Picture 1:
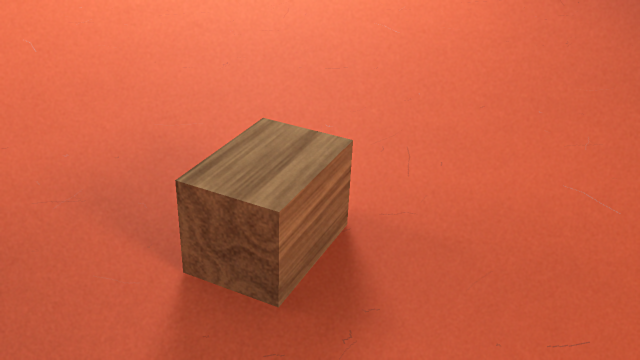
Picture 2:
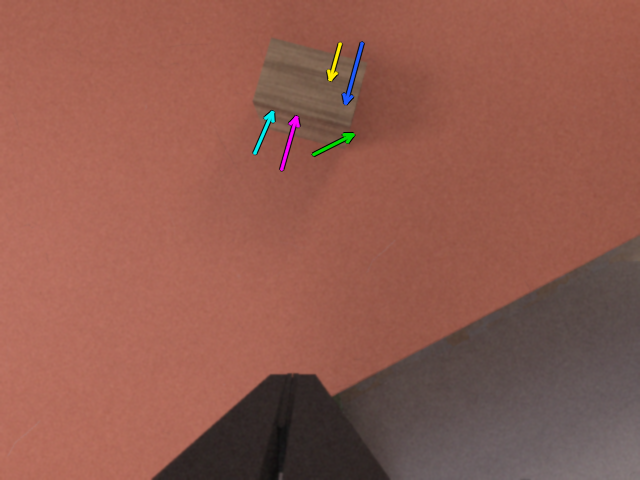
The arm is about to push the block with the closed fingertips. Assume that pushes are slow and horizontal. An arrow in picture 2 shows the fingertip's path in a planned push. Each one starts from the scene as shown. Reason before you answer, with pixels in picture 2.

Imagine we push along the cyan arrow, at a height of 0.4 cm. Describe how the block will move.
Center of mass: [310, 97]
Path: [254, 153] to [272, 112]
Looking along the push, its line passes 3.2 cm left of the center of mass.
Pushing on the left turns it clockwise.
Answer: It slides, and turns clockwise by about 20° (seen from above).

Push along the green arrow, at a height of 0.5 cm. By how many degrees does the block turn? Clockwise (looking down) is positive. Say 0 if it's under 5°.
Center of mass: [310, 97]
Path: [313, 154] to [352, 134]
Looking along the push, its line passes 3.9 cm right of the center of mass.
Pushing on the right turns it counterclockwise.
Answer: -23
